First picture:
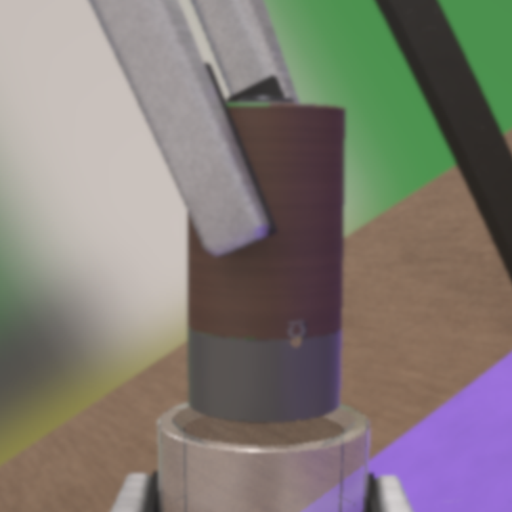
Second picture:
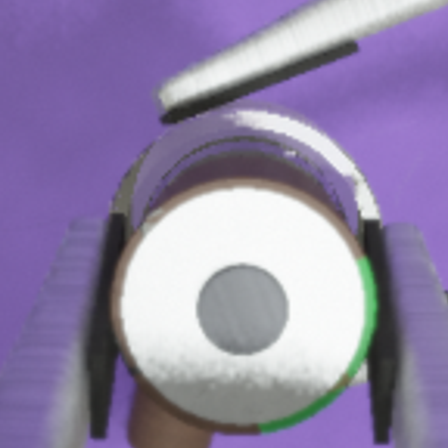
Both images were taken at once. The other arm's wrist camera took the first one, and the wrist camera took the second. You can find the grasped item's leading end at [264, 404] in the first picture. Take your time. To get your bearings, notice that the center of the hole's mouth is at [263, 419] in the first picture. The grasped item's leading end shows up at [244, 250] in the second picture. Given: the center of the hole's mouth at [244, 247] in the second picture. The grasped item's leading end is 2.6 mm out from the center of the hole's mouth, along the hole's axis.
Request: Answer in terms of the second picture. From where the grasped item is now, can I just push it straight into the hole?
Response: Yes. It's lined up and straight, so guide it straight in.
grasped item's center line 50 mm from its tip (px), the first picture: [266, 105]
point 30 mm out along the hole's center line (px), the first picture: [265, 243]
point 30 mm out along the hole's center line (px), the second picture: [243, 278]
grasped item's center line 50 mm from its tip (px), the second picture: [242, 308]
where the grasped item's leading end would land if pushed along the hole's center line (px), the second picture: [244, 247]
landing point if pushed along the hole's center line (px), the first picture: [263, 419]
